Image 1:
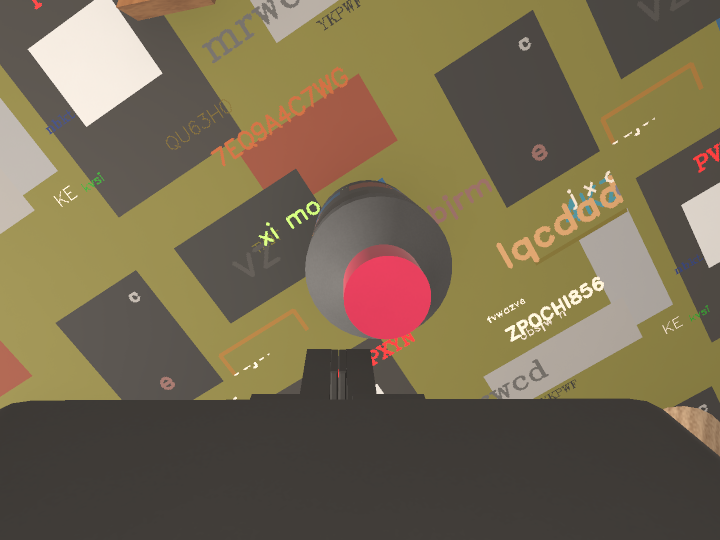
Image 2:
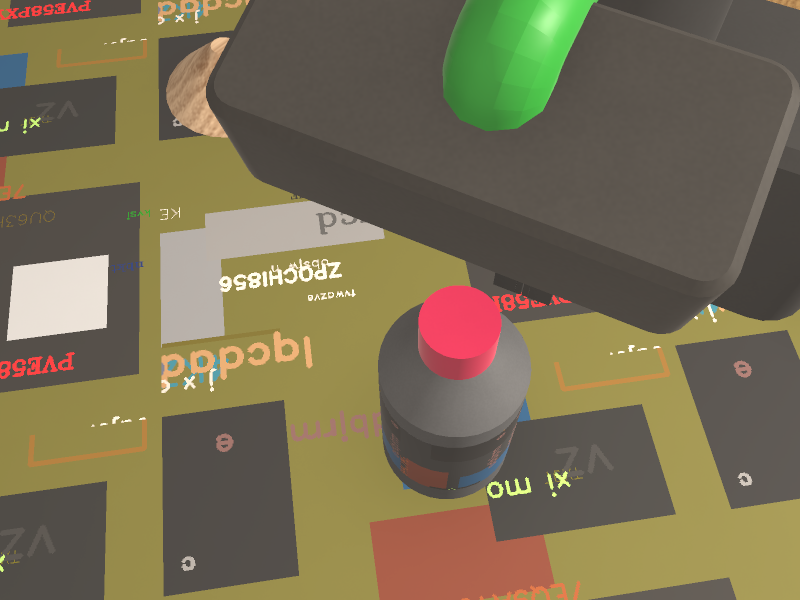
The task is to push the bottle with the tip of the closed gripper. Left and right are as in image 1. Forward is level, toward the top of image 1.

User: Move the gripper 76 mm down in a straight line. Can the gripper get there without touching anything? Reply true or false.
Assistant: false
